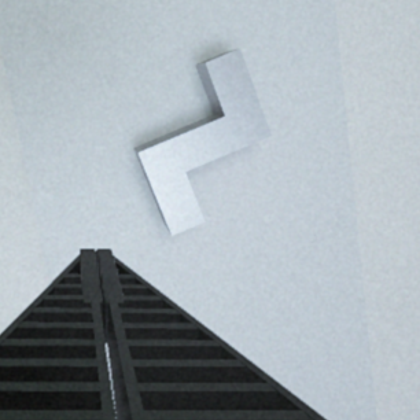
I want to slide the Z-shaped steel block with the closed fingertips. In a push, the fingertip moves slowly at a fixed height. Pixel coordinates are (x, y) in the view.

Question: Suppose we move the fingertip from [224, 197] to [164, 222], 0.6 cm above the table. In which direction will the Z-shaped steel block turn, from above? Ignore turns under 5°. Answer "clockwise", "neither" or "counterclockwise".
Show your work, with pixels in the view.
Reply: In the view, it goes mostly left.
The center of mass is at [200, 142].
The push's line passes below the center of mass.
Pushing left, below the center of mass, turns it clockwise.
Answer: clockwise
